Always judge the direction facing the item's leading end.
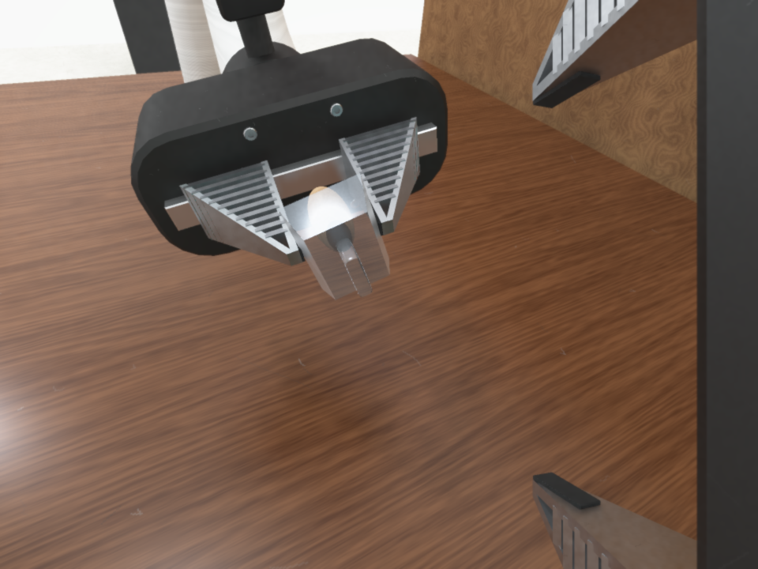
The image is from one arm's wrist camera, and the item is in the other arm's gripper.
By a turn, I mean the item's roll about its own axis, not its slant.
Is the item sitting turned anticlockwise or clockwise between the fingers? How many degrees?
8° anticlockwise
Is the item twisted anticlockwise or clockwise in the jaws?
Anticlockwise
